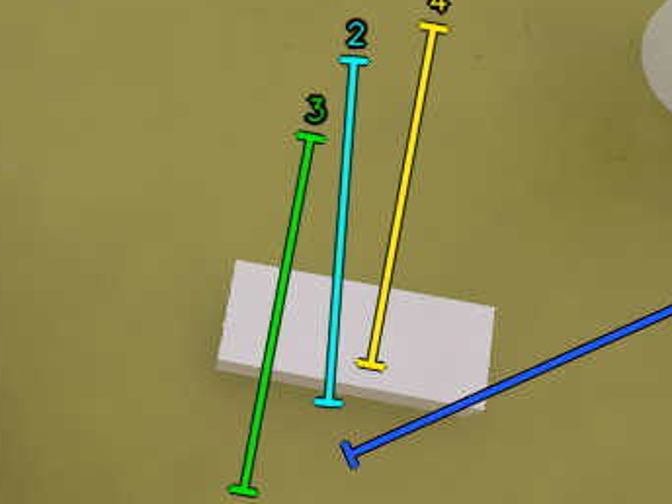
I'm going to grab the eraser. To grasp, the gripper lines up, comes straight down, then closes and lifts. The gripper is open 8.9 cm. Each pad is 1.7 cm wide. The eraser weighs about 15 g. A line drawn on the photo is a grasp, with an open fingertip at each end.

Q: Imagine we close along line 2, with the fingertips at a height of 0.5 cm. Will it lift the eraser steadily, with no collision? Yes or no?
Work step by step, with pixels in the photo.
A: Open fingertips: (328, 402) and (354, 60)
Way in: clear.
The fingers overlap it by 0.8 cm from their tips.
Width at the pads: 2.3 cm
Once gripped, the pads press on it head-on.
Weight: about 15 g
Center of mass: (351, 339), 0.4 cm horizontally from the middle of where it's gripped
The pads can hold that.
Answer: Yes
